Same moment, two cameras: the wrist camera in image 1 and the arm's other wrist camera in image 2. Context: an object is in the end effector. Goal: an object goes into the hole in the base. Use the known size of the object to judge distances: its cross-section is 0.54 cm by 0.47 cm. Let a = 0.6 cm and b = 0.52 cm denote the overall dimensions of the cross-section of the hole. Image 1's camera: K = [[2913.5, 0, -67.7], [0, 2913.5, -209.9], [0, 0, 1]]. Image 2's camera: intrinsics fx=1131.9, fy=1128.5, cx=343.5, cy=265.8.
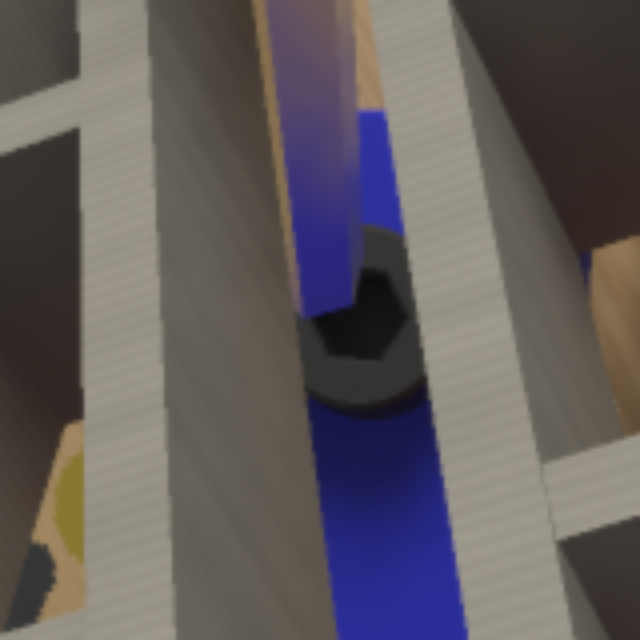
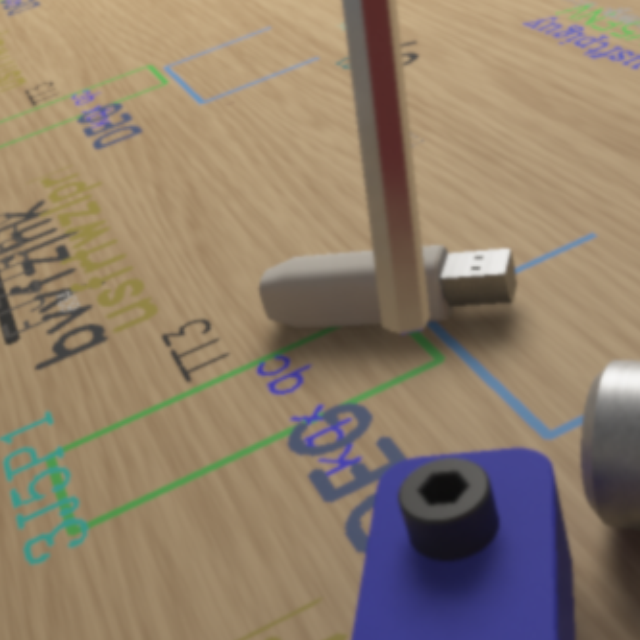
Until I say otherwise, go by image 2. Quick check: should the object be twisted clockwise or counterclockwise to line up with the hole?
clockwise
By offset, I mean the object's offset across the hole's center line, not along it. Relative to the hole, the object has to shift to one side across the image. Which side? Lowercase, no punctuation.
left
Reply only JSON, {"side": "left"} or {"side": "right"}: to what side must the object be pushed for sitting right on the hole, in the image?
{"side": "left"}
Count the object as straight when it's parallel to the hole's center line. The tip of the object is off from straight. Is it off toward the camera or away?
toward
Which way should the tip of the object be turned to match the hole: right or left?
Right
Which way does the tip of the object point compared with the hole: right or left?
Left
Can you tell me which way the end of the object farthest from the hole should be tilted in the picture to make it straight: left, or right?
Left
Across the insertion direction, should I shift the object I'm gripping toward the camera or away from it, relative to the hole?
I should shift it away from the camera.
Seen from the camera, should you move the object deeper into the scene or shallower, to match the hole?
Deeper
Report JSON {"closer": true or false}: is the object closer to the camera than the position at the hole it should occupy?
{"closer": true}
